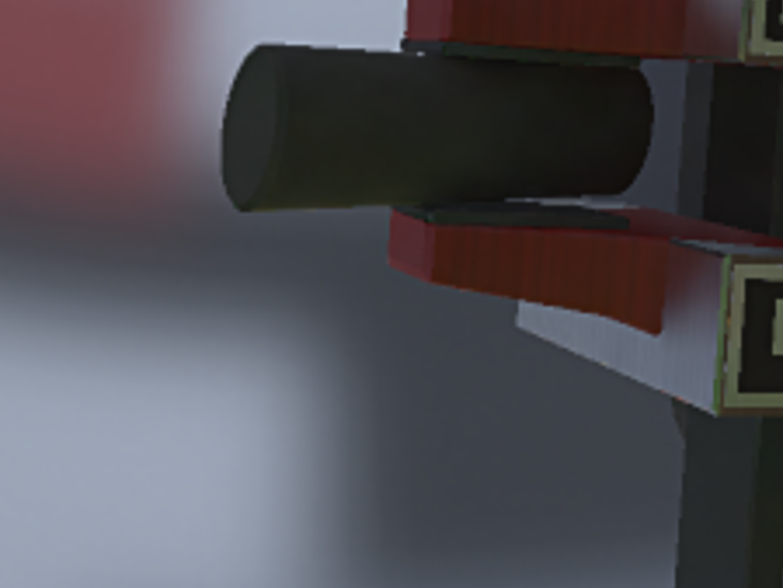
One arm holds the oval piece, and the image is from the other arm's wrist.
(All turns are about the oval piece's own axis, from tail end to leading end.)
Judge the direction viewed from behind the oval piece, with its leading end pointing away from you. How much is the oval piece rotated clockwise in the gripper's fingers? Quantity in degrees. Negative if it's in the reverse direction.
-8
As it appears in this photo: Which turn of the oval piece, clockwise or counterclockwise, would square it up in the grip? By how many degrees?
8° counterclockwise
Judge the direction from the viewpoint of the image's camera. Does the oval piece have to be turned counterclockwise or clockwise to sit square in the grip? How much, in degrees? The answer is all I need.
8° counterclockwise
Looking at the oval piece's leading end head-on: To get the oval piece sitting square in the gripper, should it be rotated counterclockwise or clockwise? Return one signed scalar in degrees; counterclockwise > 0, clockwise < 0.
+8
